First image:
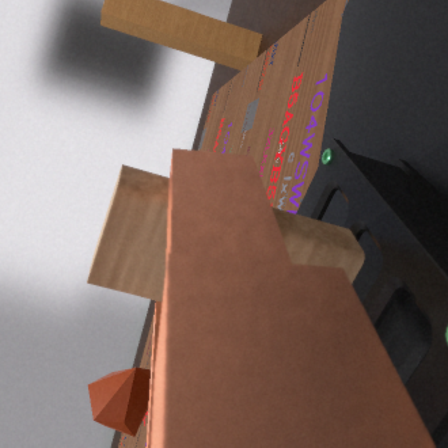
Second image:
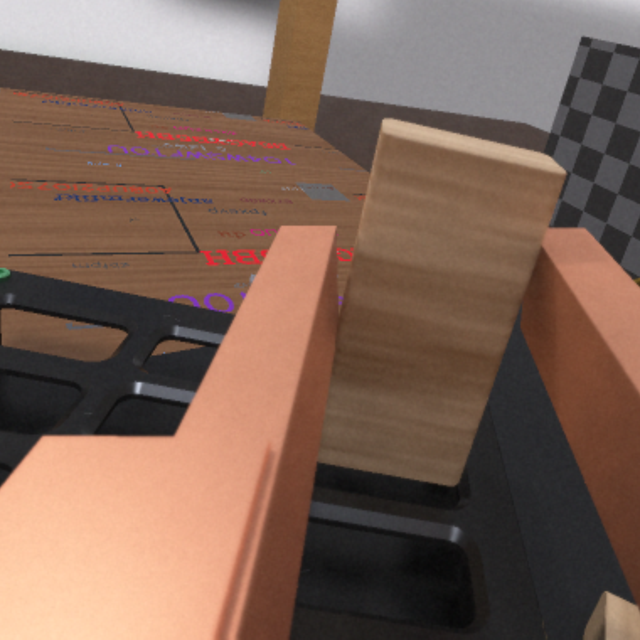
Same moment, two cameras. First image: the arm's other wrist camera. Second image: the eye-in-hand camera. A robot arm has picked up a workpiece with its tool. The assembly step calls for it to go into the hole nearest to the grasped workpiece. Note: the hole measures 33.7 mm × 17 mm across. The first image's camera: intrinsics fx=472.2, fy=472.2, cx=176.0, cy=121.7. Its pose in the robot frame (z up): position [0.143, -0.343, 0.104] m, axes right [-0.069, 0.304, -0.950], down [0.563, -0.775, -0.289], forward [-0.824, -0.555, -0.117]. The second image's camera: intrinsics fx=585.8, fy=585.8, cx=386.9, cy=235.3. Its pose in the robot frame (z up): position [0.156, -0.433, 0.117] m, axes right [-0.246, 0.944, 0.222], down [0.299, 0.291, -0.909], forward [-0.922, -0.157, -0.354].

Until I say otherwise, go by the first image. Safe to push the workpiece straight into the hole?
Yes. It's lined up and straight, so guide it straight in.

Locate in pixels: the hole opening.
[342, 287]

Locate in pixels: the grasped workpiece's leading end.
[333, 284]

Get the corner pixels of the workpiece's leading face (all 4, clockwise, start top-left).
[347, 225], [367, 256], [317, 345], [304, 308]

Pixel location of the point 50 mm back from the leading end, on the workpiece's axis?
[164, 239]

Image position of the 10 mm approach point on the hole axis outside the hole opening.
[309, 278]

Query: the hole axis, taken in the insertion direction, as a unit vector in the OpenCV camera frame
[0.95, 0.29, 0.12]

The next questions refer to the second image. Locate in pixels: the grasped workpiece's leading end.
[385, 449]

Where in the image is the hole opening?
[382, 460]

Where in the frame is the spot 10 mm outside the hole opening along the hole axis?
[393, 422]

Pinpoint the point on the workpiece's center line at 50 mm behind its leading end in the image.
[446, 234]

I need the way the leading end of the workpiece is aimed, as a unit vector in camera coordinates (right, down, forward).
[-0.22, 0.91, 0.36]

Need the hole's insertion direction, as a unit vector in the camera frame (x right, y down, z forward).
[-0.22, 0.91, 0.35]

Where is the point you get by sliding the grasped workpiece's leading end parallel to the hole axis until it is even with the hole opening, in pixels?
[382, 459]

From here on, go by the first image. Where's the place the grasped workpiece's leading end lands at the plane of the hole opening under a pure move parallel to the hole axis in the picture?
[341, 287]
